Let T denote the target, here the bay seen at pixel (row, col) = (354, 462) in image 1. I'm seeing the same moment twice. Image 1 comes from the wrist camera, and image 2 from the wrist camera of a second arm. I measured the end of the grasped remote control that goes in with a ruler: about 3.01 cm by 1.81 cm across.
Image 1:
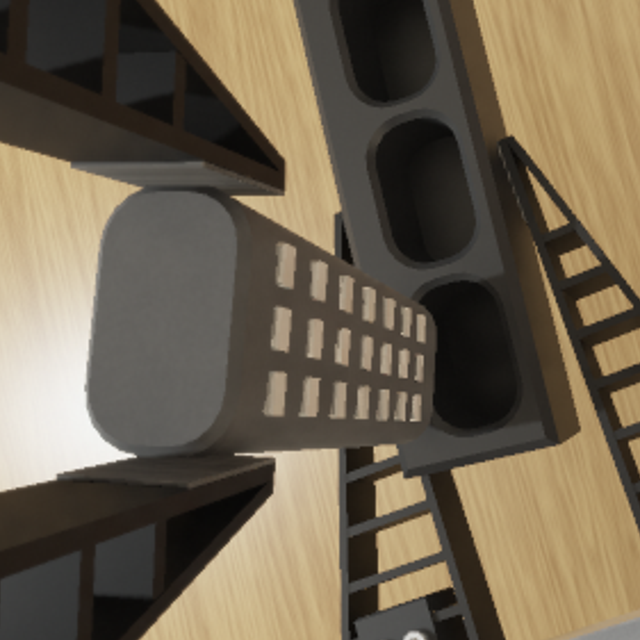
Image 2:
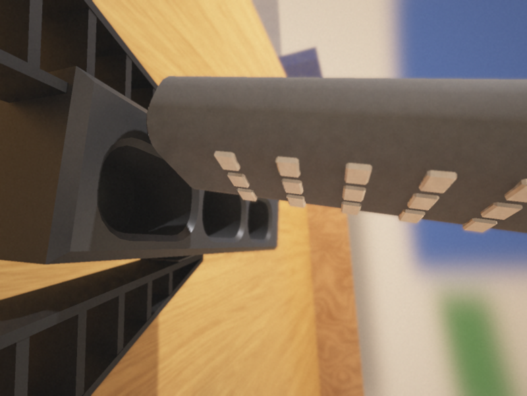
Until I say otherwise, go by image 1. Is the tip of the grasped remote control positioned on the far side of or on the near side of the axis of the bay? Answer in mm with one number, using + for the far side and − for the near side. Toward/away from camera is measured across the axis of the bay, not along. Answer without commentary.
13.8

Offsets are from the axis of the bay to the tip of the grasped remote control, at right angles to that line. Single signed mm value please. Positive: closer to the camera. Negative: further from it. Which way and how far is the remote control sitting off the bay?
-13.8

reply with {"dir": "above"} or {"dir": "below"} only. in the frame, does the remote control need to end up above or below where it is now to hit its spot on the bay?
{"dir": "above"}

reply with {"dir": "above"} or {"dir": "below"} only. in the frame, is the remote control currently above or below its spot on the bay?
{"dir": "below"}

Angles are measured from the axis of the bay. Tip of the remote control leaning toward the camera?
No

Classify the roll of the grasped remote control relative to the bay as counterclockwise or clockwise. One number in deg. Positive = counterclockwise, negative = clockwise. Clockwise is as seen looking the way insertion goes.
-15.7

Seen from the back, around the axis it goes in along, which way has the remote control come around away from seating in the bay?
Clockwise

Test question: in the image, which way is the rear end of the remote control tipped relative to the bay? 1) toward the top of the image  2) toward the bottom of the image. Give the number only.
1

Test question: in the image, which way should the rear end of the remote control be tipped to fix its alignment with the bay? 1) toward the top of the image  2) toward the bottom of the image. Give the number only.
2
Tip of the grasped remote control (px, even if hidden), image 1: (393, 371)
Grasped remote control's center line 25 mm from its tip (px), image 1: (359, 363)
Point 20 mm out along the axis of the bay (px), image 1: (433, 358)
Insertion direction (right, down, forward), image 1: [0.26, 0.03, 0.97]
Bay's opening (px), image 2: (160, 195)
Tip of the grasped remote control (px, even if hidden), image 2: (183, 138)
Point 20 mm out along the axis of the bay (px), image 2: (234, 193)
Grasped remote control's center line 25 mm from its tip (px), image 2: (282, 146)
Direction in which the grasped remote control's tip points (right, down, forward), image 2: [-0.95, -0.13, 0.27]
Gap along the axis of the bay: 5.4 mm
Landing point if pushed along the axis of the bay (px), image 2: (165, 140)
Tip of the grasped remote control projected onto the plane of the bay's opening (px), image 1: (402, 370)

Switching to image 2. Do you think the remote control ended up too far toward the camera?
No

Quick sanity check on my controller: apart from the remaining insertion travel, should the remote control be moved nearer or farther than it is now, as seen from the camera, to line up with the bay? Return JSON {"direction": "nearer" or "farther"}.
{"direction": "nearer"}

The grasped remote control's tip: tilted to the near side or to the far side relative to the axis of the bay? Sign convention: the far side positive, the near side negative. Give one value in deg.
-2.4

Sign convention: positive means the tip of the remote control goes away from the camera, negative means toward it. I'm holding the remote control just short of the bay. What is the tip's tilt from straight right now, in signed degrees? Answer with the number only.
-2.4
